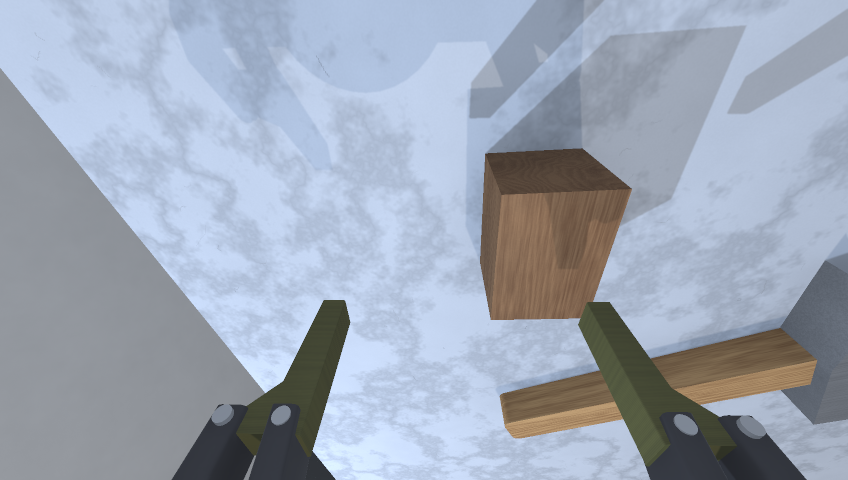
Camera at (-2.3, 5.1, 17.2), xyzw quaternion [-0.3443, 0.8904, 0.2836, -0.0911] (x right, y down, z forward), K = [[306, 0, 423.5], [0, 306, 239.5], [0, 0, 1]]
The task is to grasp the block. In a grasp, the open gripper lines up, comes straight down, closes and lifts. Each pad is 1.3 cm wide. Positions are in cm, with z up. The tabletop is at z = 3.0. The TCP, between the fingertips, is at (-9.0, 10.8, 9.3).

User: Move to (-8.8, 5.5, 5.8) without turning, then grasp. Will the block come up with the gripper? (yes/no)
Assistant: yes

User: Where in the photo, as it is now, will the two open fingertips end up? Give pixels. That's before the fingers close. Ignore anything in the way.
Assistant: (437, 174) and (665, 172)

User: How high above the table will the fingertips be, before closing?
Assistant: 2.8 cm
